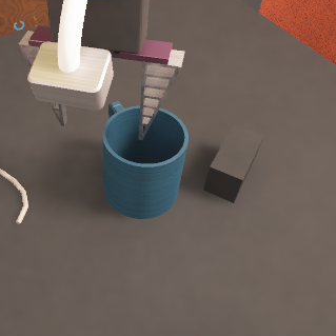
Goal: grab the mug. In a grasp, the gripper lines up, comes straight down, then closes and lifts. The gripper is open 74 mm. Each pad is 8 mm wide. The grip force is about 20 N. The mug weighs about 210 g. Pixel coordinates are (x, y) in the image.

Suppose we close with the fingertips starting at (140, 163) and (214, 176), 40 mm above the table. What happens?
It's held firmly, and lifts cleanly.
